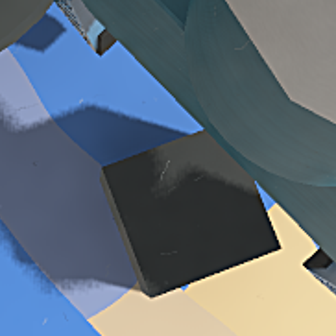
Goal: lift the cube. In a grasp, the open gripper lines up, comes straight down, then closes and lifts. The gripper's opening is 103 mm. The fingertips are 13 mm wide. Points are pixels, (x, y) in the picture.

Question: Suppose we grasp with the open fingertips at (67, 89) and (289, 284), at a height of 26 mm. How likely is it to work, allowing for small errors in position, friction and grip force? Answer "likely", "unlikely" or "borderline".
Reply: likely
